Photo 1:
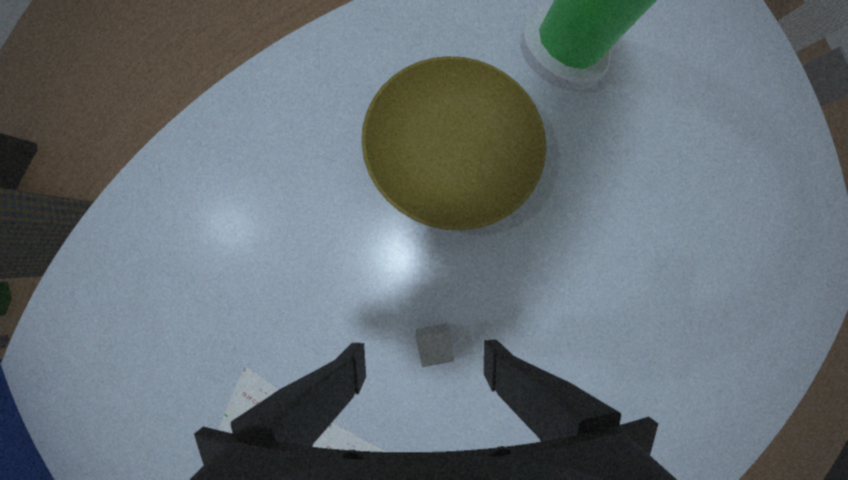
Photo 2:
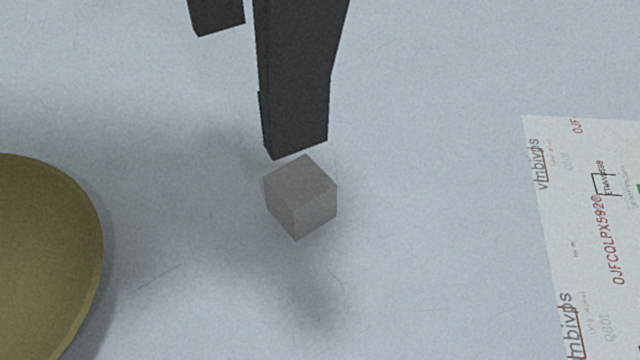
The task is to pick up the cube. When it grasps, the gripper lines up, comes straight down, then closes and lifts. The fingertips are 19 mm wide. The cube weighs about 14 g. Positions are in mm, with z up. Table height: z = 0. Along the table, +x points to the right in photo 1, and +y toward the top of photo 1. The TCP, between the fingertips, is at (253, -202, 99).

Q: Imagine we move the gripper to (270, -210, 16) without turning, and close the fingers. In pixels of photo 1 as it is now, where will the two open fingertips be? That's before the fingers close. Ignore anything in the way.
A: (405, 333) and (485, 330)

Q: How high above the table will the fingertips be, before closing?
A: 16 mm

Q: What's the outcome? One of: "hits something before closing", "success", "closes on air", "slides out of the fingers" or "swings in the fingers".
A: success
